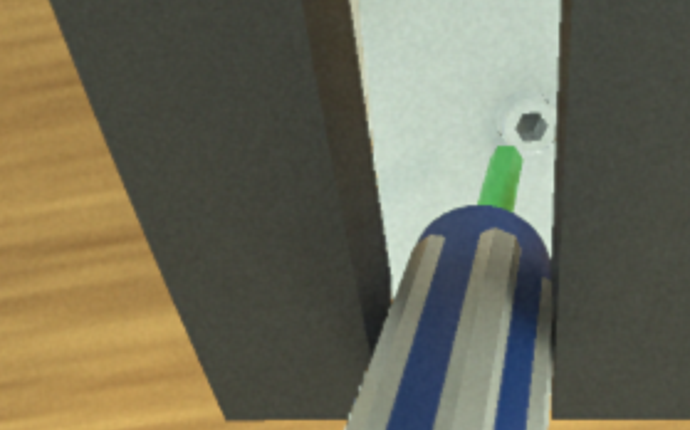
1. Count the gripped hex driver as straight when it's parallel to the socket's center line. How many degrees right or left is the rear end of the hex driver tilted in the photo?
14° left.
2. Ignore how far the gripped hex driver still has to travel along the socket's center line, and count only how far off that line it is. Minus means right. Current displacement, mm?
5 mm
